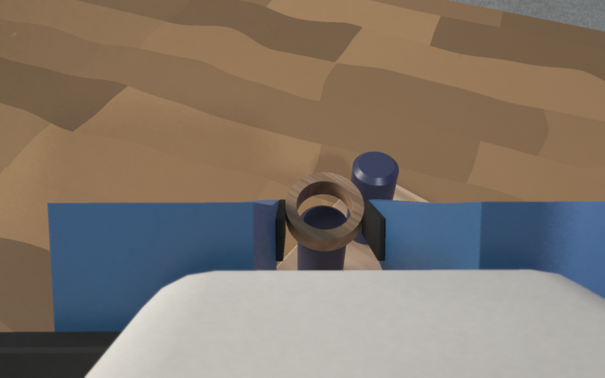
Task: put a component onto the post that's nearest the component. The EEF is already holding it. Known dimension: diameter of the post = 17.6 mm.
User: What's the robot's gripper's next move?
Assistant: Swing the component's upper end 8 degrees away from the viewer, pivoting on its lower end. Then guide it straight on.
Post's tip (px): (323,221)
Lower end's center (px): (323,217)
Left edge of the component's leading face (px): (285,214)
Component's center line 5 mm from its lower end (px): (324,209)
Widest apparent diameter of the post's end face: 39 px
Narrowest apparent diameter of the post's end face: 31 px
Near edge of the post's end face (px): (322,237)
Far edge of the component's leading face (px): (325,185)
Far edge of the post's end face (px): (324,206)
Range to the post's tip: 18.6 cm
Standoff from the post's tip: 2.9 mm
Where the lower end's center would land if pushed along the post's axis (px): (323,222)
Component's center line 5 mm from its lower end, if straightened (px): (324,208)
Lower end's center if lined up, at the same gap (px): (323,216)
